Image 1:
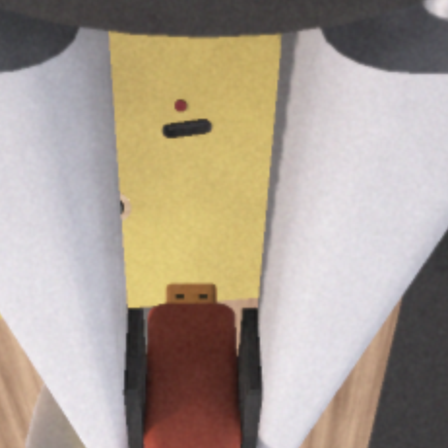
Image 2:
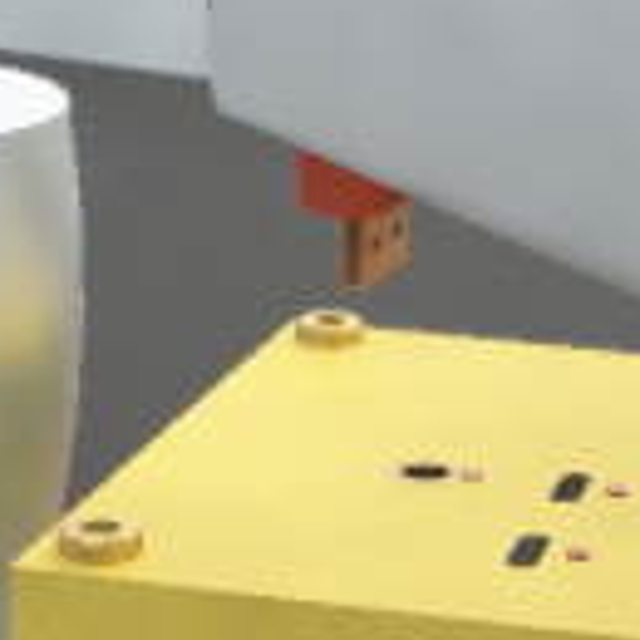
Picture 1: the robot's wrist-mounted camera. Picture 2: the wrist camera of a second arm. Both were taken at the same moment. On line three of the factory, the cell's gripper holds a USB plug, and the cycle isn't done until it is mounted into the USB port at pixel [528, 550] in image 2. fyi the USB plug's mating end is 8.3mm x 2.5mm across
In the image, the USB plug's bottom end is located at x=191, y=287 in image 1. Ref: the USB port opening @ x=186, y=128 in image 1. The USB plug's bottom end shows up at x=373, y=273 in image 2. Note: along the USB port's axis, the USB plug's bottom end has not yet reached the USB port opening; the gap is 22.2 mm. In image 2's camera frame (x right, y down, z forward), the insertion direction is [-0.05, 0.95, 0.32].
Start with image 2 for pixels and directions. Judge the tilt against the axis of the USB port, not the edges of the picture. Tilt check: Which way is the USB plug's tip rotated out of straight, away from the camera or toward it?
The tip is rotated 7.1° away from the camera.
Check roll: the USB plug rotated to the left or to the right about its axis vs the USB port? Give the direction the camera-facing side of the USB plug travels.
left
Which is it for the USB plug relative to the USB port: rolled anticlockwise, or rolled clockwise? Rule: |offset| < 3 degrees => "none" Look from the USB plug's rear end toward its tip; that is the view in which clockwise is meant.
clockwise
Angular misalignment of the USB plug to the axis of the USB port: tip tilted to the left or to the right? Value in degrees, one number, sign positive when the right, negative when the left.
2.2
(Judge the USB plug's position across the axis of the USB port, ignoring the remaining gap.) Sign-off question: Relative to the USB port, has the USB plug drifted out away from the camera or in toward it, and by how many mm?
Out away from the camera, 2.7 mm
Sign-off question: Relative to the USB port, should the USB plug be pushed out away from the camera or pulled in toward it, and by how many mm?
In toward the camera, 2.7 mm
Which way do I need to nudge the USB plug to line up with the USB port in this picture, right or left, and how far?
Right, 13.3 mm
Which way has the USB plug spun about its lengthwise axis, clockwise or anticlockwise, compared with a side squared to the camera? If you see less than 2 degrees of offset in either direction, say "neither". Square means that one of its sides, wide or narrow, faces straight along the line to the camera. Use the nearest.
clockwise
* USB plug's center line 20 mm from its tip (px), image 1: x=192, y=382
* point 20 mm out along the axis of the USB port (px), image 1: x=170, y=211
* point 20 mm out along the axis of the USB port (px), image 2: x=538, y=314
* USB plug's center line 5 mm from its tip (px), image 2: x=371, y=214
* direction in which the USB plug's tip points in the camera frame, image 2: [-0.01, 0.90, 0.43]
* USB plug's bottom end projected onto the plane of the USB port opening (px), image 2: x=366, y=534
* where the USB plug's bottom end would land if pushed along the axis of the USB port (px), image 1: x=206, y=197
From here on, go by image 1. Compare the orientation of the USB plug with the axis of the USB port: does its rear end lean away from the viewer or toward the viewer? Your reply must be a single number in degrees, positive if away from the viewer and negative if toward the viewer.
-2.3
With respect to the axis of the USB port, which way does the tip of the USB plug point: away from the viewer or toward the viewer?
away
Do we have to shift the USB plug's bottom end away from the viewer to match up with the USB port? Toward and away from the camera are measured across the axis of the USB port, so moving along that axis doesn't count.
no
